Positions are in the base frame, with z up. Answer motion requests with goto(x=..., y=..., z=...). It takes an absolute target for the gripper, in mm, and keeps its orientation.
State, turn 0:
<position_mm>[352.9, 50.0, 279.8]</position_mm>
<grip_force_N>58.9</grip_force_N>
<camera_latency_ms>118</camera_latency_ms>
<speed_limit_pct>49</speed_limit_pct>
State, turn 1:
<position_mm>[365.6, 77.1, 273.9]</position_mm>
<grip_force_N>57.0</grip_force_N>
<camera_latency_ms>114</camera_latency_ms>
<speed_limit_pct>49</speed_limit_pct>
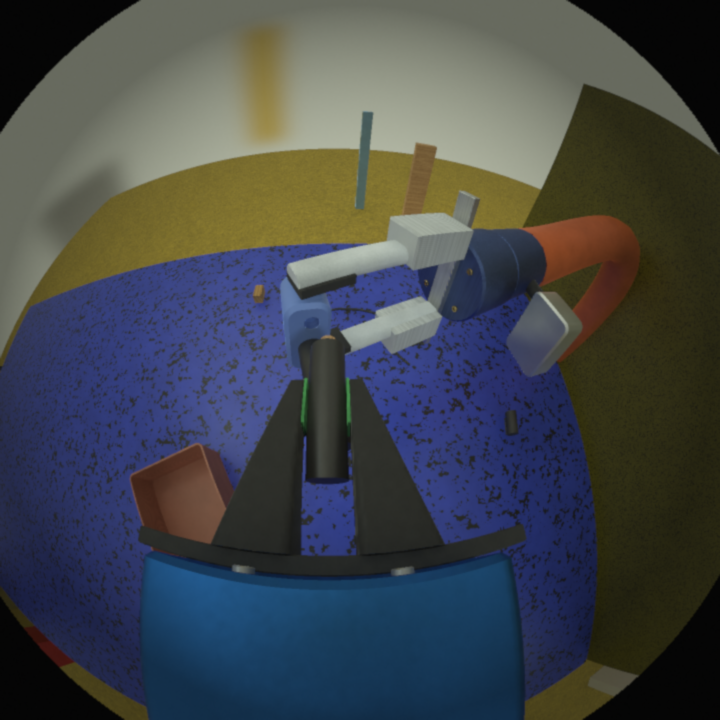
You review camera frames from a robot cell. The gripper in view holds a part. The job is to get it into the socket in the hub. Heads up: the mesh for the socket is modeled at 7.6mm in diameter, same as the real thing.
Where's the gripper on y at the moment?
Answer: 77.1 mm
